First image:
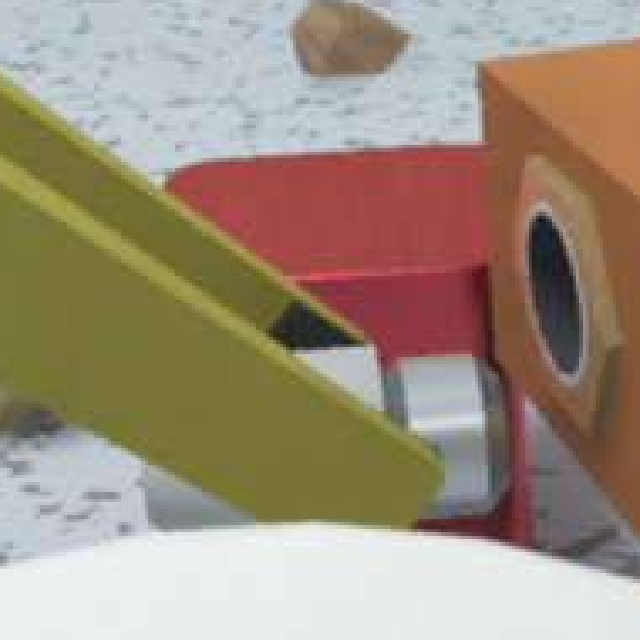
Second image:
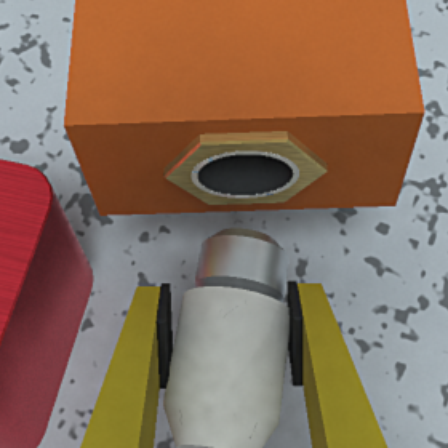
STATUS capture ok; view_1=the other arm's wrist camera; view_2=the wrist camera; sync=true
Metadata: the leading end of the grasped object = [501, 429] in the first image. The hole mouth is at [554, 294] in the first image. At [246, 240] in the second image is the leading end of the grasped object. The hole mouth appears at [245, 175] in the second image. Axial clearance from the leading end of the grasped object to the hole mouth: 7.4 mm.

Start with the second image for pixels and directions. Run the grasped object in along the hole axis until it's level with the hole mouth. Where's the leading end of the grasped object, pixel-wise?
[245, 208]
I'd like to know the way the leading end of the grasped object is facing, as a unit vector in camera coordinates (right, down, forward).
[0.16, -0.83, 0.53]
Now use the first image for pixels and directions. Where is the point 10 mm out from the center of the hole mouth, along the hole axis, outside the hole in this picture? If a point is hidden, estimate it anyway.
[471, 307]
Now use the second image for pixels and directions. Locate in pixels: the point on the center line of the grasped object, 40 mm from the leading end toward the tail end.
[216, 444]
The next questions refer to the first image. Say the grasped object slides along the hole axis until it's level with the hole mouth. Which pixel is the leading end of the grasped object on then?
[560, 418]
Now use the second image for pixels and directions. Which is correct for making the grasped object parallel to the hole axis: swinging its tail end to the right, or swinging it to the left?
right
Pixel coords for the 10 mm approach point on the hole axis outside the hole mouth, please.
[247, 222]
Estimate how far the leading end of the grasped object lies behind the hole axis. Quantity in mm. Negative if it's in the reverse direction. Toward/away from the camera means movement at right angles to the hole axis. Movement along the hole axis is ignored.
15.9
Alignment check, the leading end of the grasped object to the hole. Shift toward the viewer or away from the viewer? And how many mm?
toward, 15.9 mm
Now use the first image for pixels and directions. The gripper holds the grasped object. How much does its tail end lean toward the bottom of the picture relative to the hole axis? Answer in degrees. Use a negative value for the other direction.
-4.6
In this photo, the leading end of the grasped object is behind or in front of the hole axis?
behind
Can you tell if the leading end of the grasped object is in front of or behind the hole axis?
behind
